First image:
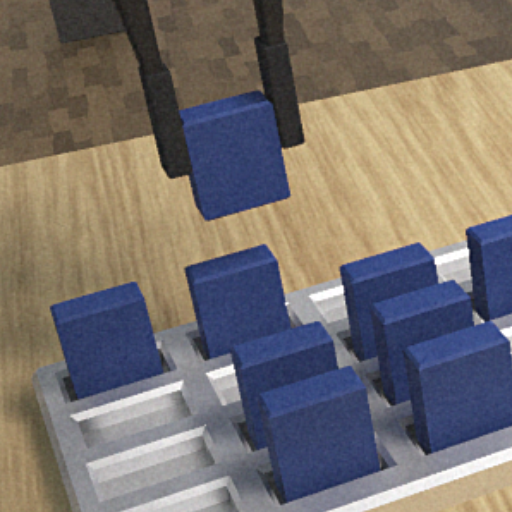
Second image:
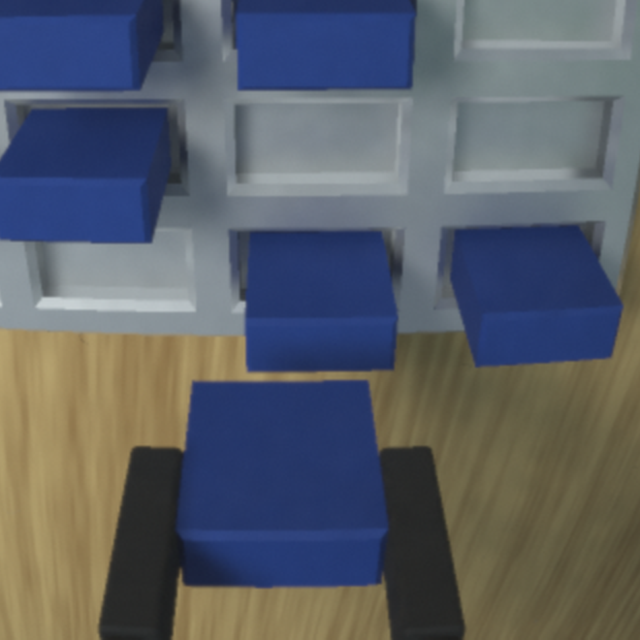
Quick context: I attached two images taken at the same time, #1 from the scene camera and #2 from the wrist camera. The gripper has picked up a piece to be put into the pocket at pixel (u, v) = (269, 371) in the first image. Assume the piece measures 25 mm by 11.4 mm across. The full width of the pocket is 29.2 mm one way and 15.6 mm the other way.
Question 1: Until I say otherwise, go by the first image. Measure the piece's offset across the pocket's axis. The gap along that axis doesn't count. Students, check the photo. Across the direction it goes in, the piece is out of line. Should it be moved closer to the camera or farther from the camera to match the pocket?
Closer
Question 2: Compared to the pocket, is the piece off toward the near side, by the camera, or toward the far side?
Toward the far side, 22.8 mm.
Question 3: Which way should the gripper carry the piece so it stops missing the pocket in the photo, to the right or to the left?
It should carry it to the left.
